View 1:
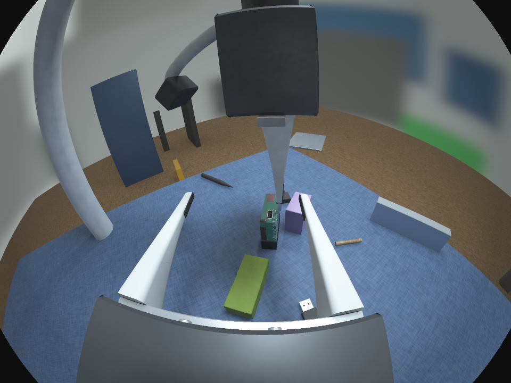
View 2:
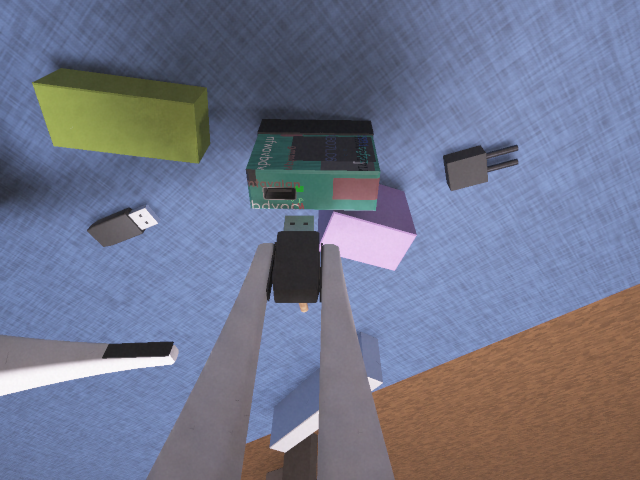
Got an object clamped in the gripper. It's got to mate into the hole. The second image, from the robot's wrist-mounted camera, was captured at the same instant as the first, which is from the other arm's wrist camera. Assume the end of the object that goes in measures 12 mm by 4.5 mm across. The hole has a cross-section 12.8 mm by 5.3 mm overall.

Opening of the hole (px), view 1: (270, 214)
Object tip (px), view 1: (279, 207)
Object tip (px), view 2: (299, 219)
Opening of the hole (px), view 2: (279, 193)
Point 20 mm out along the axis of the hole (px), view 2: (273, 222)
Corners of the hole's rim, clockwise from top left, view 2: (263, 187), (295, 188), (295, 199), (264, 198)
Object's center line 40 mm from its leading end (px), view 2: (295, 291)
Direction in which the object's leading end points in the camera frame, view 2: [-0.01, -0.64, 0.77]
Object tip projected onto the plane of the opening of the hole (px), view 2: (300, 215)
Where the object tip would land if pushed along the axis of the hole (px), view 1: (279, 209)
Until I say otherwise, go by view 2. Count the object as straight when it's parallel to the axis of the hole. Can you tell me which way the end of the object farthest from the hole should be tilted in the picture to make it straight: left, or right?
Left
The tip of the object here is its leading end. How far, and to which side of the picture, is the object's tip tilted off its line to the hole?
2° to the left
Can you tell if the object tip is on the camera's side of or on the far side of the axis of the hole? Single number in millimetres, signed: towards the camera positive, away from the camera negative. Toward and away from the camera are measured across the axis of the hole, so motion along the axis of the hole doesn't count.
-8.9
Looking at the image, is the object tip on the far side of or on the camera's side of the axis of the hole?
Far side
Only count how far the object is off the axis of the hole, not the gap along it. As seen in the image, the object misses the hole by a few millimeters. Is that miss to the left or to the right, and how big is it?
To the right, 9.6 mm
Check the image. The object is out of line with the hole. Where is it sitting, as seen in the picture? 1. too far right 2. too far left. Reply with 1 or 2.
1
